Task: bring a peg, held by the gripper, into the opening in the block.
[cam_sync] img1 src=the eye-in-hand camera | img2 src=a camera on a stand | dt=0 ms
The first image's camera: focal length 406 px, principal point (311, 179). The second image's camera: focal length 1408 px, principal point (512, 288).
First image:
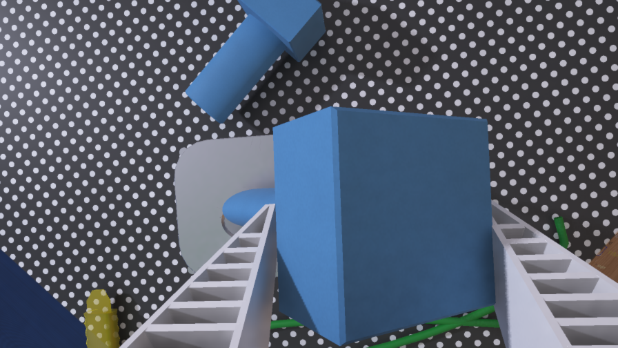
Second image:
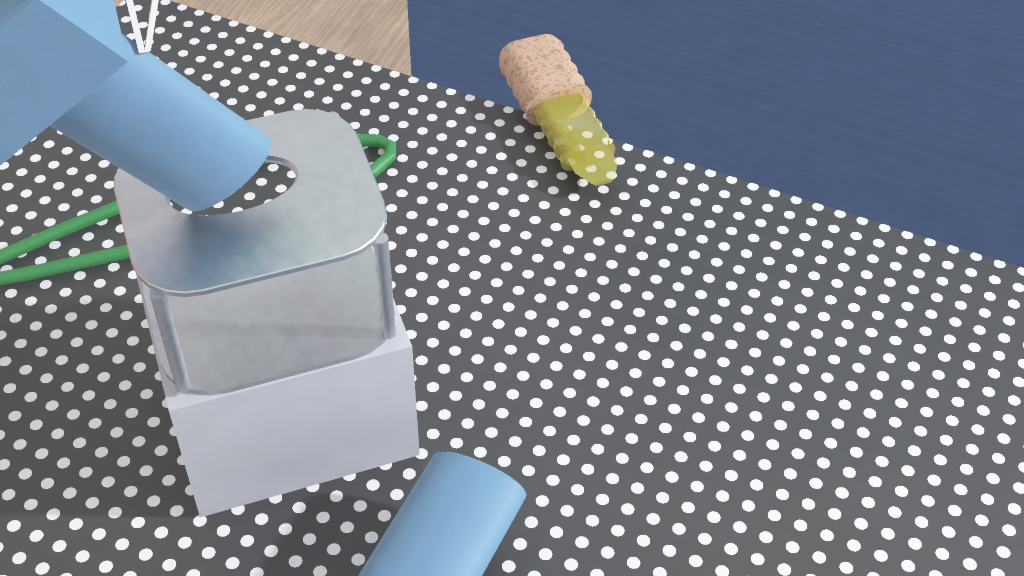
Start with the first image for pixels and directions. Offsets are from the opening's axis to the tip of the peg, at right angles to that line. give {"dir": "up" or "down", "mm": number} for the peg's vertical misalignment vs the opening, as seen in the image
{"dir": "up", "mm": 6.9}
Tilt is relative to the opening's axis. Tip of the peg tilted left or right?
Left
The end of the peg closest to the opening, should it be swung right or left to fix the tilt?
It should be swung right.
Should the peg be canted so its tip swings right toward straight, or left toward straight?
Right
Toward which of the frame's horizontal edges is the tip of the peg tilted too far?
Toward the bottom edge
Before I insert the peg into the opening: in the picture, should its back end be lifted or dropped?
Dropped
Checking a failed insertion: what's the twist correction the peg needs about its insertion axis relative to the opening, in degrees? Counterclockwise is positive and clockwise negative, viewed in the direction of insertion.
2.3°
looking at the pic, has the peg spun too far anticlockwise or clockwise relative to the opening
clockwise
